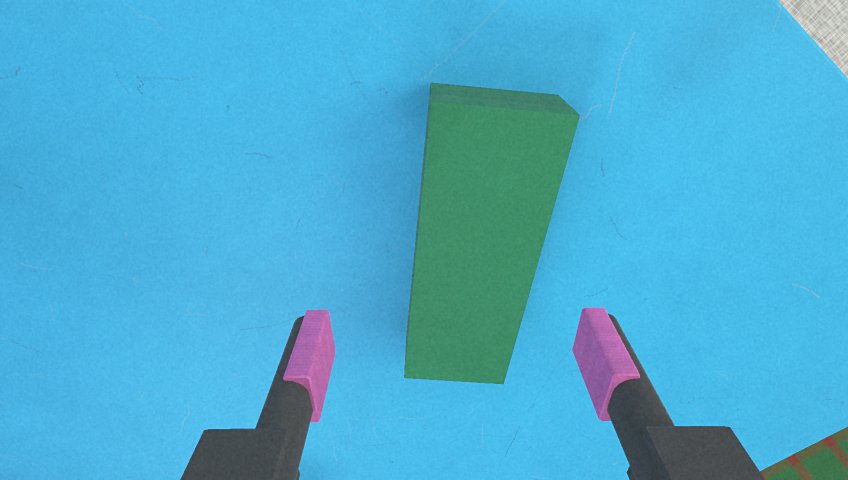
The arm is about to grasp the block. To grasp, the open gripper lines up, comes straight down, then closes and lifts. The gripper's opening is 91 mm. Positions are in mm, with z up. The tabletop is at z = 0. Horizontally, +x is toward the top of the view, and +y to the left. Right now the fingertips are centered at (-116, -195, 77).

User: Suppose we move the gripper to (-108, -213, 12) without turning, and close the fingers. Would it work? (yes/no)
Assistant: yes

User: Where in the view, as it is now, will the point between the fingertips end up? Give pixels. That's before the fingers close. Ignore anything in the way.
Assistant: (482, 225)

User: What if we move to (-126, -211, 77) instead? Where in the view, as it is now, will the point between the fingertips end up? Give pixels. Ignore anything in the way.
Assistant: (493, 350)

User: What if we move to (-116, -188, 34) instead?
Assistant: (432, 264)

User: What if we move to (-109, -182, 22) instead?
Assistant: (420, 238)

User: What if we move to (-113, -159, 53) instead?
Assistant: (364, 285)
